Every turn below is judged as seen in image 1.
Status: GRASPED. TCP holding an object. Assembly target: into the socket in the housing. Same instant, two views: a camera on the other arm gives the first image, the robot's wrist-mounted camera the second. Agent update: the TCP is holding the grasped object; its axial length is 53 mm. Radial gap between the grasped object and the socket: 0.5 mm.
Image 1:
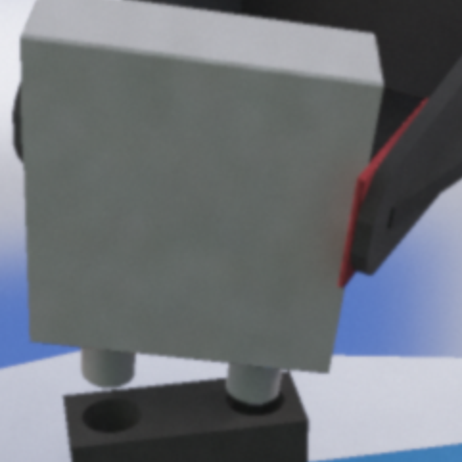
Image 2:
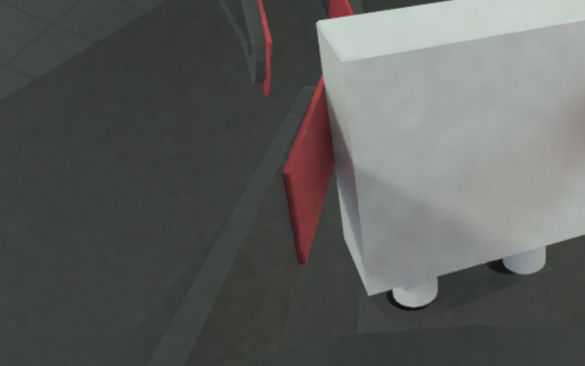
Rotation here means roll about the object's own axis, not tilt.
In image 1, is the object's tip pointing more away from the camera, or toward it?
Away
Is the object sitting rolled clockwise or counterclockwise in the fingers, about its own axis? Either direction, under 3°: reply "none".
Counterclockwise
